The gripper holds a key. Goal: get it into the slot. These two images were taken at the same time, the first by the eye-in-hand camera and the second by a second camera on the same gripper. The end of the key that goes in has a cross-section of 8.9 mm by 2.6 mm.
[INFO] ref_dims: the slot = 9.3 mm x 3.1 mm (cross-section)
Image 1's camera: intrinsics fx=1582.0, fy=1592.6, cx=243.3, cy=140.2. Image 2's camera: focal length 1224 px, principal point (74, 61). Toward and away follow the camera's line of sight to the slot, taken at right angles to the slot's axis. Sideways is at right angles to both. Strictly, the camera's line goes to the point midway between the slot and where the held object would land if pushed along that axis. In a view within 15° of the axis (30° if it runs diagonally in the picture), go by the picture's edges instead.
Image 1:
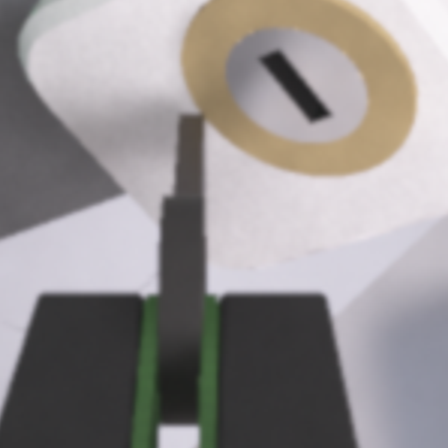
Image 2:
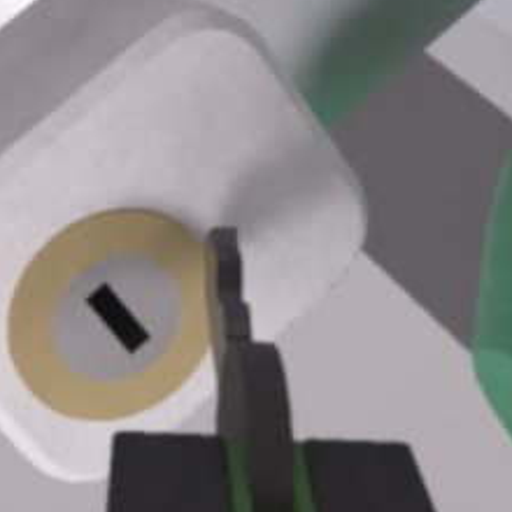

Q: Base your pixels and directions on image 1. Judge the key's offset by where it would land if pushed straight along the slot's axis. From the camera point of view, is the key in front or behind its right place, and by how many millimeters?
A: Behind, 11.5 mm
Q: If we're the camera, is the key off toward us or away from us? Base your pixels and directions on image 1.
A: away from us
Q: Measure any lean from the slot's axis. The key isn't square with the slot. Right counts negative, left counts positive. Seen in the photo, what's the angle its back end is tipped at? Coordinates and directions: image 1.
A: -12.1°
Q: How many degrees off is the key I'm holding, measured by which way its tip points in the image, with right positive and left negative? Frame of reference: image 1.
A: -12.1°
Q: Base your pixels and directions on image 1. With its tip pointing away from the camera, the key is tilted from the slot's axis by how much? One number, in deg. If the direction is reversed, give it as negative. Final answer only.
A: 21.1
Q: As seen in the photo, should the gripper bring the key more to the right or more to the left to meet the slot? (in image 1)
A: It should bring it more to the right.
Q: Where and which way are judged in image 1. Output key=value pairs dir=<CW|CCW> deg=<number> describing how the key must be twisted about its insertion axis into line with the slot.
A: dir=CCW deg=36.4
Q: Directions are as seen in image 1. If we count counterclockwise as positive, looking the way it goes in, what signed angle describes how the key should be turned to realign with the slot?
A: 36.4°
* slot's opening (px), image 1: (295, 86)
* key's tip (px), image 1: (193, 137)
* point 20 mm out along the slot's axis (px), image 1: (230, 228)
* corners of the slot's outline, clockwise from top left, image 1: (256, 57), (280, 48), (334, 115), (311, 123)
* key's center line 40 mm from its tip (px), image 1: (180, 375)
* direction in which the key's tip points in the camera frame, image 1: [0.00, -0.49, 0.87]
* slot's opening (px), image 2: (118, 318)
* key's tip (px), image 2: (218, 242)
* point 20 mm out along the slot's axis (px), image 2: (193, 408)
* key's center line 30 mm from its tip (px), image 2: (249, 452)
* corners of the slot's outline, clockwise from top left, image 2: (83, 299), (105, 280), (151, 337), (130, 355)
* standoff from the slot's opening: 1.9 mm
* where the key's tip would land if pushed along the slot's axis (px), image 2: (210, 236)
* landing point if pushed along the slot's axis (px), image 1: (199, 125)
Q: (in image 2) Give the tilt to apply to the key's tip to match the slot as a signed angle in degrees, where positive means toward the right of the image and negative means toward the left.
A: -24.1°
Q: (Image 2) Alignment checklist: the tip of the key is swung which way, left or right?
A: right
